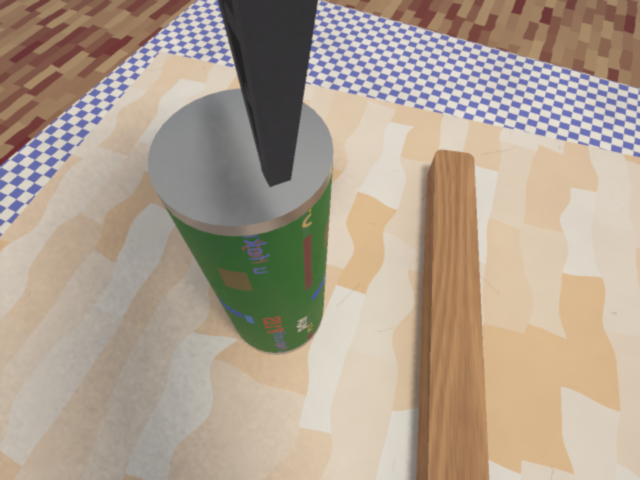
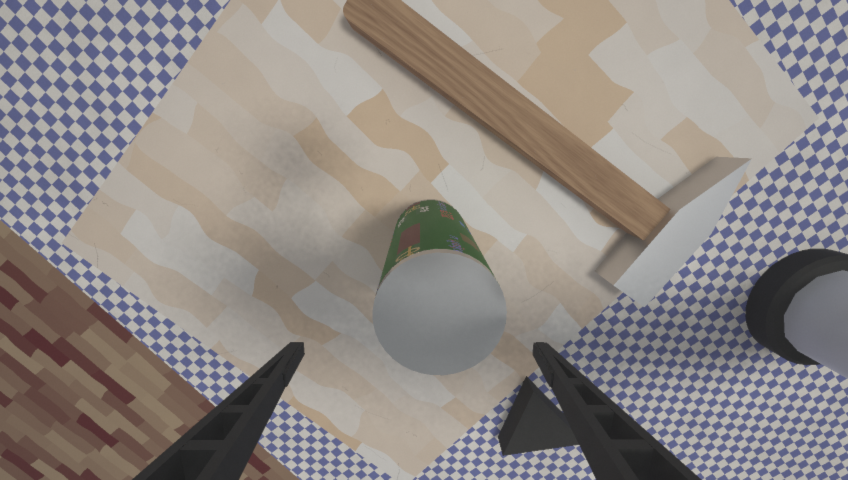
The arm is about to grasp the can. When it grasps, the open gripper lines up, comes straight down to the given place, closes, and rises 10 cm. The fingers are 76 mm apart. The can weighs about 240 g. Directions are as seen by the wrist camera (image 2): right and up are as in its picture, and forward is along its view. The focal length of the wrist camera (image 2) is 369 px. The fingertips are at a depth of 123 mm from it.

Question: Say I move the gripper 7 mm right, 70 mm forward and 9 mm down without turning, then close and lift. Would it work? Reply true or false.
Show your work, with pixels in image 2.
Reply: Open fingertips: [361, 326] and [507, 326]
Their height above the table: 92 mm
Way in: clear.
The fingers overlap it by 42 mm from their tips.
They meet a corner or a slope.
That's too steep for friction to hold.
Answer: false

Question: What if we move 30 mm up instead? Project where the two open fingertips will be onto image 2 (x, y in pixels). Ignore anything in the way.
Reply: [304, 258] and [532, 258]

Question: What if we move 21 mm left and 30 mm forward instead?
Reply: [277, 326] and [461, 327]

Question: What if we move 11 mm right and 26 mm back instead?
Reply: [315, 377] and [604, 377]

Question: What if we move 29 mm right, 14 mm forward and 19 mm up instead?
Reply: [395, 286] and [600, 286]

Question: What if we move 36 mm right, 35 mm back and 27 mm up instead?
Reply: [406, 276] and [724, 277]

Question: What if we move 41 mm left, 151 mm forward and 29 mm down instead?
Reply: [315, 327] and [418, 327]

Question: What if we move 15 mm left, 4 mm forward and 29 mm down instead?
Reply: [265, 429] and [486, 429]

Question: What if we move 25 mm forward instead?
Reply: [324, 329] and [514, 330]
